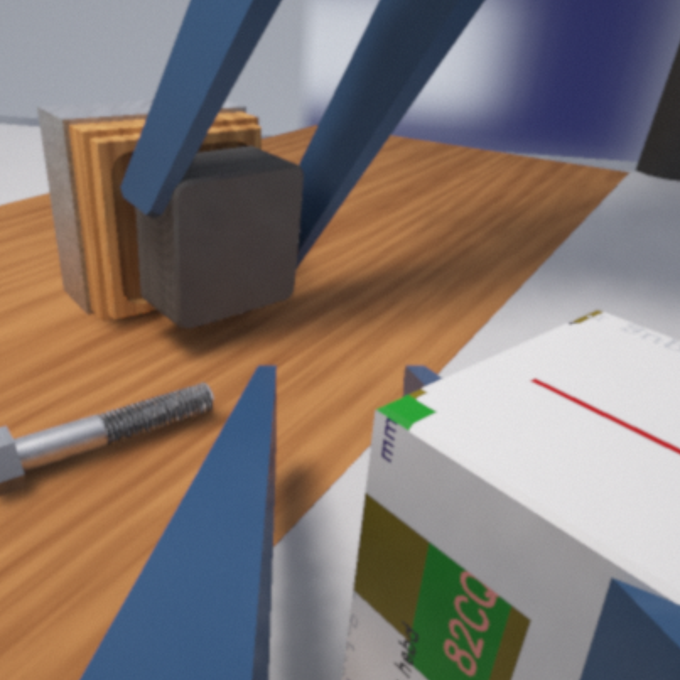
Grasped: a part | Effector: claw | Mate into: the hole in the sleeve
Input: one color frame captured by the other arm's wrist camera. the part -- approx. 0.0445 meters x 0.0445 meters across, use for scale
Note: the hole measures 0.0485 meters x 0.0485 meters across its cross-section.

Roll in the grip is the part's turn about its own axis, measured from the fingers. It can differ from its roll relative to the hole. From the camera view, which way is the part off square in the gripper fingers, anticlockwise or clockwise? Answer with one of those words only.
anticlockwise

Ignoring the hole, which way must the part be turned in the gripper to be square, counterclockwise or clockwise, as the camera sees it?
It must be turned clockwise in the gripper.

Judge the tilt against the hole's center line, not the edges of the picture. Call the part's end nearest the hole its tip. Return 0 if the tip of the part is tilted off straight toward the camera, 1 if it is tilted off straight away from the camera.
0

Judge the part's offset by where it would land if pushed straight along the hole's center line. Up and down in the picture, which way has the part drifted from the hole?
Up
